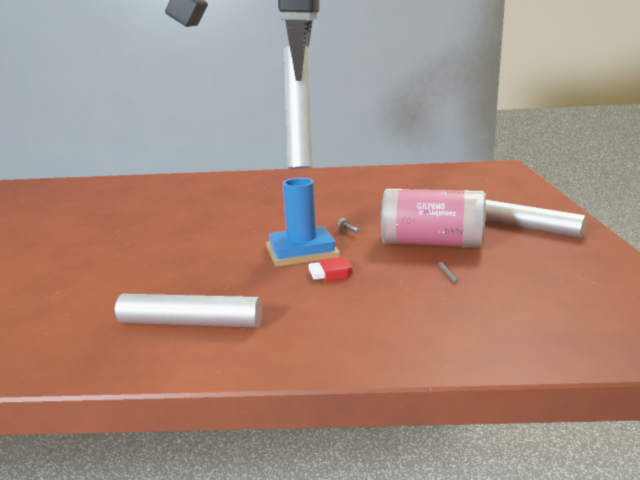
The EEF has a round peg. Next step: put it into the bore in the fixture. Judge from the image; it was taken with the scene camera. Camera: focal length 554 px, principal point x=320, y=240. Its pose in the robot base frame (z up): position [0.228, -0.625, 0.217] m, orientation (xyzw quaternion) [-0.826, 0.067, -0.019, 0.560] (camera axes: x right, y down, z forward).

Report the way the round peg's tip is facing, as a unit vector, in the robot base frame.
[-0.06, -0.35, -0.93]

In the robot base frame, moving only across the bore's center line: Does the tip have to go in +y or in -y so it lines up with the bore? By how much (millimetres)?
Can't tell exactly from this view: probably between 3.0 mm -y and 12.0 mm +y. A closer look or another angle would help.

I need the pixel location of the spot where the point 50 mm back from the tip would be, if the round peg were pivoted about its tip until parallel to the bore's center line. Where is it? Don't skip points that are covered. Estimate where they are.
x=296, y=113

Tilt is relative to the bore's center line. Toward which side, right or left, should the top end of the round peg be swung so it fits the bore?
left

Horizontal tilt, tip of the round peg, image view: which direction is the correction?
Right

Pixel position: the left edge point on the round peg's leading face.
x=287, y=167

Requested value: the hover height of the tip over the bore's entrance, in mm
16.5 mm

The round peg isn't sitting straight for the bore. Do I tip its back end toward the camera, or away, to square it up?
Toward

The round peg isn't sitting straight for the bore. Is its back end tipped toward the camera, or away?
Away

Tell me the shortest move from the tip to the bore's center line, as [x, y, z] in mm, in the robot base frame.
[-1.8, 9.7, 0.0]

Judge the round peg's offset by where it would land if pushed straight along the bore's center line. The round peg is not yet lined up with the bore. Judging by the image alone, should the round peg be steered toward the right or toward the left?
Toward the left

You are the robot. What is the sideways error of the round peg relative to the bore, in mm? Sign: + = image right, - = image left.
+2.5 mm

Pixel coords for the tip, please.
x=300, y=167

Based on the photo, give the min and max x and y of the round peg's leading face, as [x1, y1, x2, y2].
[287, 165, 312, 168]

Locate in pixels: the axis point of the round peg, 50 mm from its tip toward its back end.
x=298, y=113

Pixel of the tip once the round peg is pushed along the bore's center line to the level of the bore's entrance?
x=301, y=184

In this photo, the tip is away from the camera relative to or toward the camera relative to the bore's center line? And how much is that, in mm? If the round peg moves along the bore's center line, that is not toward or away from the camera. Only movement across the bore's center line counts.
Unclear from this view: somewhere between 12.0 mm toward and 3.0 mm away. I'd look again from closer, or from another side.

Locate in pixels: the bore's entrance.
x=298, y=181

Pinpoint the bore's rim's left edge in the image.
x=285, y=182

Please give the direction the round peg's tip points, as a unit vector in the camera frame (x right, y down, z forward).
[0.03, 1.00, 0.01]
